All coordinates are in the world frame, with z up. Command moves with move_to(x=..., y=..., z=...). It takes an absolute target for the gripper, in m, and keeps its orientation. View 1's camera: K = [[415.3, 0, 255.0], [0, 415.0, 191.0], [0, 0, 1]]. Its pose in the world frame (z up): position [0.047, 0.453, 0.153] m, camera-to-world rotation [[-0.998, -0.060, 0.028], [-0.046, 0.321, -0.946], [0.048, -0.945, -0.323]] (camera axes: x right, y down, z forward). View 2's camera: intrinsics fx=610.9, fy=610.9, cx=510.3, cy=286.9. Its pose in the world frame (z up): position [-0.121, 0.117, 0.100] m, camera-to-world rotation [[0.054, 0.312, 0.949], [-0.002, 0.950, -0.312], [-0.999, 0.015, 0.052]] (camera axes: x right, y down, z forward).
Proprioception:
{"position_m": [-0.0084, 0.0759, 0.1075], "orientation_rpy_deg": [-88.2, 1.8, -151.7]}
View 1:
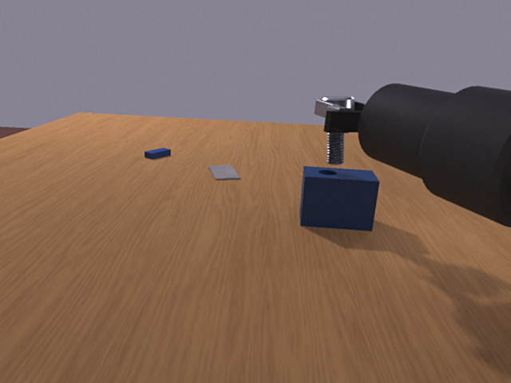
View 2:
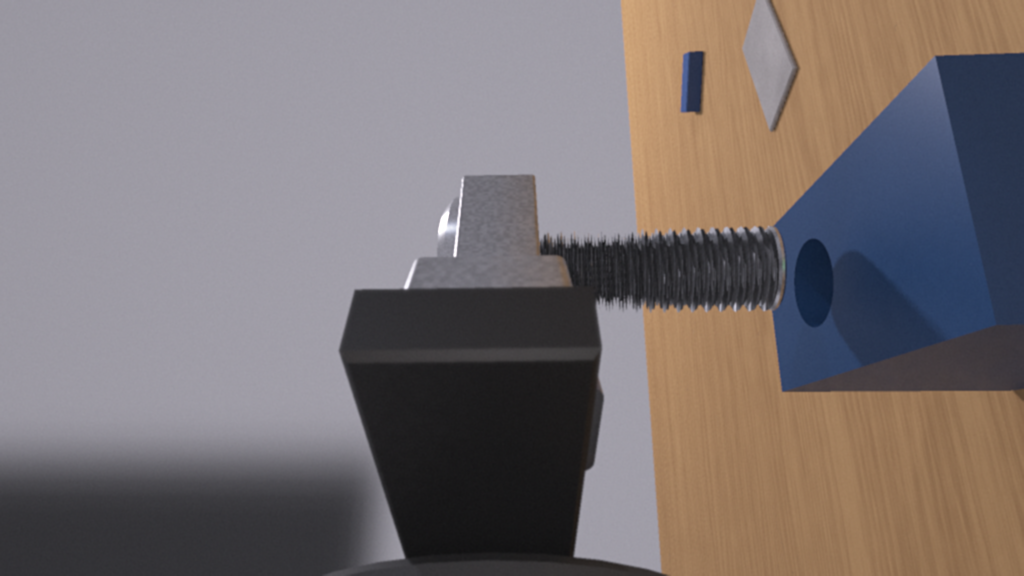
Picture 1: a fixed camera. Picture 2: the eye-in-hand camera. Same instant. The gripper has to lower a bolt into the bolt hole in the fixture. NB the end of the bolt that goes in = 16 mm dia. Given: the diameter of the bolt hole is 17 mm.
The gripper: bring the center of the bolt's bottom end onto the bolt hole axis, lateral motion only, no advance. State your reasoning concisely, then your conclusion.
Now at [-0.0084, 0.0759, 0.1075]
Move by [0.0063, 0.0009, 0.0000]
x: -0.0084 + 0.0063 = -0.0021
y: 0.0759 + 0.0009 = 0.0768
z: 0.1075 + 0.0000 = 0.1075
Final answer: move_to(x=-0.0021, y=0.0768, z=0.1075)
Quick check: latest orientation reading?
[-88.2, 1.8, -151.7]
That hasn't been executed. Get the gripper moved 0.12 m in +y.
move_to(x=-0.0084, y=0.1959, z=0.1075)
